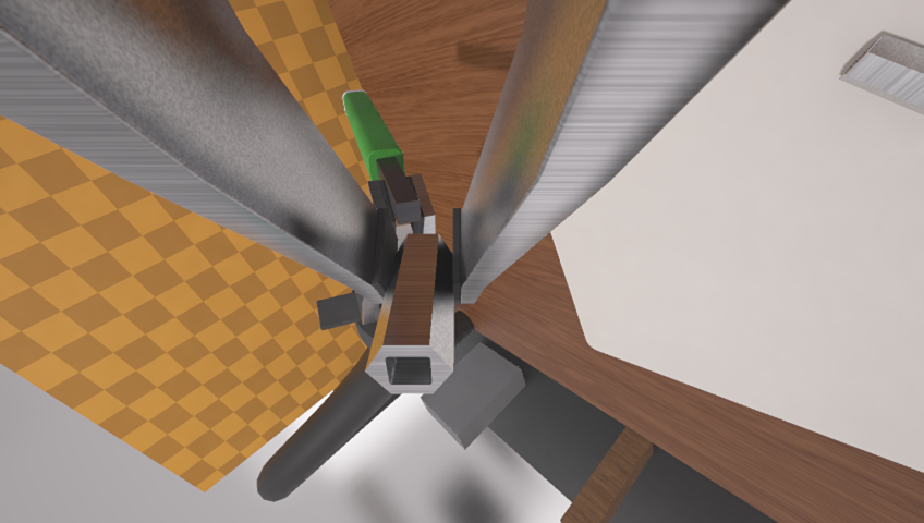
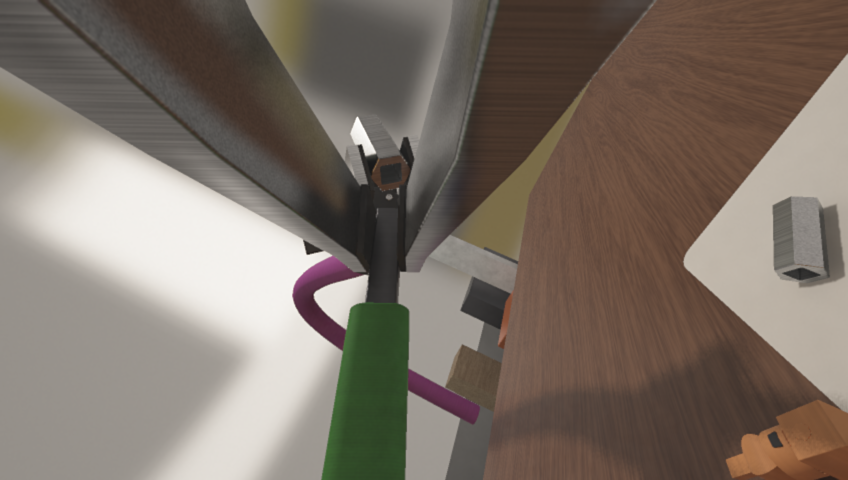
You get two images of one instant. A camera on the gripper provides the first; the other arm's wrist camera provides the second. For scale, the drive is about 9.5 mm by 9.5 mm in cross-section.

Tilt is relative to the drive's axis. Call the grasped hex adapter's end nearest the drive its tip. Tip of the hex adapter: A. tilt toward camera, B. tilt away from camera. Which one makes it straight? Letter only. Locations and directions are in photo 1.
A
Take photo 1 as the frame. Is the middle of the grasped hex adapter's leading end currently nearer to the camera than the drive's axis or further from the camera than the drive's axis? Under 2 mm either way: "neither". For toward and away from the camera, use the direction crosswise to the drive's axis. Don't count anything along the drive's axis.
neither
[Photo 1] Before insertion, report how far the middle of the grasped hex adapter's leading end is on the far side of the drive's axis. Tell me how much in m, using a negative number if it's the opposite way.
-0.0008
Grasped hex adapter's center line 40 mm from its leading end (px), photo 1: (411, 351)
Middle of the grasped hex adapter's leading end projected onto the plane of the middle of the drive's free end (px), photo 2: (386, 217)
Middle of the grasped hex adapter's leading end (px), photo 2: (391, 173)
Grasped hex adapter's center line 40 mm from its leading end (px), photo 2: (370, 135)
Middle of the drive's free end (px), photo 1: (408, 212)
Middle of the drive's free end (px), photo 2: (390, 217)
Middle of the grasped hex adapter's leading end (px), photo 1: (424, 255)
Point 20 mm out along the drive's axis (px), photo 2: (393, 185)
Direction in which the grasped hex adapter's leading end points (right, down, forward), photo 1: [0.00, -0.59, 0.81]
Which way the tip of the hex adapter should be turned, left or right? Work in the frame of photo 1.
It should be turned to the left.
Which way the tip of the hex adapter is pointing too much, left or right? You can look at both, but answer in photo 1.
It points too much to the right.
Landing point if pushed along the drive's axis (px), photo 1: (404, 212)
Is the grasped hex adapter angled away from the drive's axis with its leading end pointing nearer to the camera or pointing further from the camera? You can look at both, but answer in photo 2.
Nearer
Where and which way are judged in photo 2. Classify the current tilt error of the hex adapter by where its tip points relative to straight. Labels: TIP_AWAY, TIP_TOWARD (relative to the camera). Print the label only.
TIP_TOWARD
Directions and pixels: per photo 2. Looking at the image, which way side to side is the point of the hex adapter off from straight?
Right
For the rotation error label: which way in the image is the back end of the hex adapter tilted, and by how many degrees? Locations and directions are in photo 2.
Left, 19.1°
